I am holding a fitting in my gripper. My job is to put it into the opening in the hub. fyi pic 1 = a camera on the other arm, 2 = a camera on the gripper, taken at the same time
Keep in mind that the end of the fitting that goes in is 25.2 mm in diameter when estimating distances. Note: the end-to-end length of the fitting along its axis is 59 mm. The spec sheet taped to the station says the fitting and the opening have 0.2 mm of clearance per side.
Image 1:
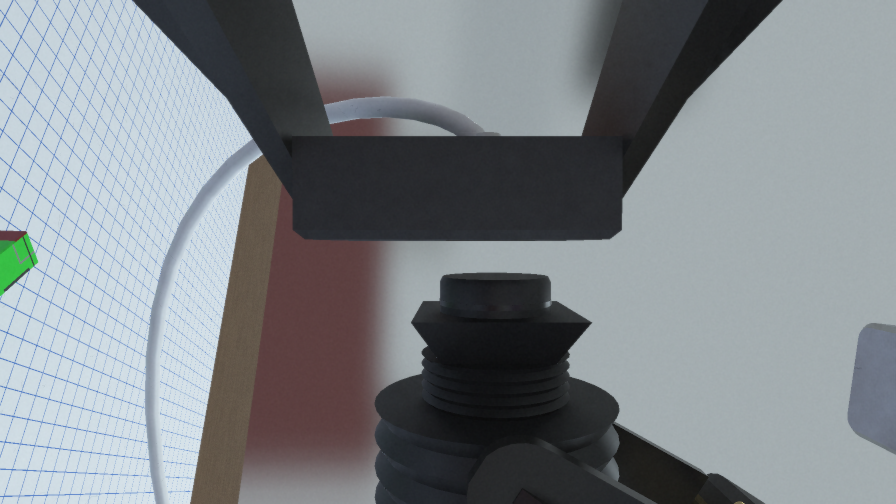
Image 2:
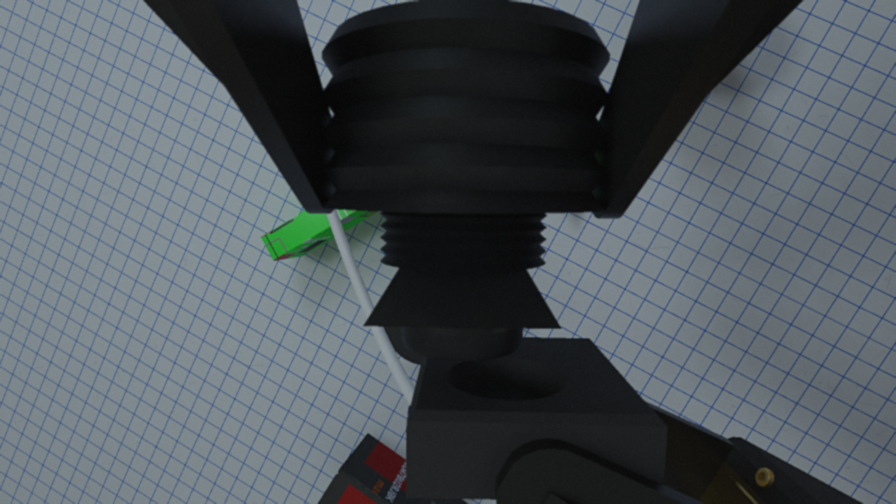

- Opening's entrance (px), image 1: [487, 240]
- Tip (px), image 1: [494, 275]
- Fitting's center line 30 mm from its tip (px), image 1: [494, 406]
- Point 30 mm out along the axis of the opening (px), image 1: [487, 383]
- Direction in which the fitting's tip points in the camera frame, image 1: [0.00, -1.00, -0.02]
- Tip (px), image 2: [461, 342]
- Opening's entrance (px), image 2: [505, 376]
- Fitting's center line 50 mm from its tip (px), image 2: [464, 96]
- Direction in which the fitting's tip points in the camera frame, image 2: [-0.01, 0.99, 0.11]
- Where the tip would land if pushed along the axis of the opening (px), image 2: [461, 379]
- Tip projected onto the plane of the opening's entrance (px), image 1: [495, 240]
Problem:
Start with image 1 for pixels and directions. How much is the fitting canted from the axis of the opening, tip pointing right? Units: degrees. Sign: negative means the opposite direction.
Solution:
0
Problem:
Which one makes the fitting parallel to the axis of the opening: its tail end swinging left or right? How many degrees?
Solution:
0°
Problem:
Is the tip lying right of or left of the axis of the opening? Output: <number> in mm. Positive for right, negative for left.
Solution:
+2
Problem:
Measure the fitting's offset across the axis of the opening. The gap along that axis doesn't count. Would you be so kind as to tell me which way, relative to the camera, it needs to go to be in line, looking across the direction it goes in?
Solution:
Toward the camera
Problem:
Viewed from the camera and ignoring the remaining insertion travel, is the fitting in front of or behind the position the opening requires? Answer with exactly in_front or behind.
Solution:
behind
